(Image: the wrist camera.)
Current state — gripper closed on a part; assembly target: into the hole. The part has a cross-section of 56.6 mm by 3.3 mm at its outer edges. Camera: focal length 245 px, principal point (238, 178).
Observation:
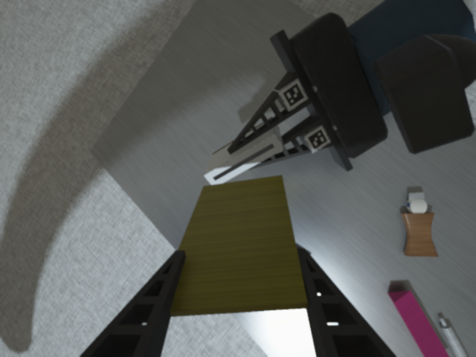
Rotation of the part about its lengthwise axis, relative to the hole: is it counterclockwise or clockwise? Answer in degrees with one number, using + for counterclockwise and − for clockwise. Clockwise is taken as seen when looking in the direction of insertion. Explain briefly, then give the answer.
Across its tip, its midline runs from (204, 187) to (282, 176)
Matched to the hole, that would run from (210, 200) to (277, 163)
So it's rolled about 23° clockwise
=> -23

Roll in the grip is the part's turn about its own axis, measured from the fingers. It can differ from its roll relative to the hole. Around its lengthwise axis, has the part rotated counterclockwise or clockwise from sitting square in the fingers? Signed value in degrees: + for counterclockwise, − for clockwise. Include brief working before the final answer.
Across its tip, its midline runs from (204, 187) to (282, 176)
Square in the fingers, that would run from (203, 183) to (282, 181)
So it's rolled about 8° counterclockwise
=> +8

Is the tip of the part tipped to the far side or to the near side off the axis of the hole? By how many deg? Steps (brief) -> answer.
Tip at (242, 182)
50 mm back along its center line: (237, 227)
If it were straight, that would be at (236, 231)
The difference has a component of 3.7 px to the near side
At about 1.42 px/mm, that's 3.7 / 1.42 = 2.6 mm
Its back end leans asin(2.6 / 50) = 3° that way, so its tip points to the far side
=> 3° to the far side
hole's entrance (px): (242, 163)
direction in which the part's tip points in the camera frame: [0.07, -0.46, 0.89]
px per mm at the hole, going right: 1.3
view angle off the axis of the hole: 27°
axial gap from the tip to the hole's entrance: 26.2 mm
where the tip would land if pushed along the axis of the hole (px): (244, 165)
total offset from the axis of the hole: 2.7 mm
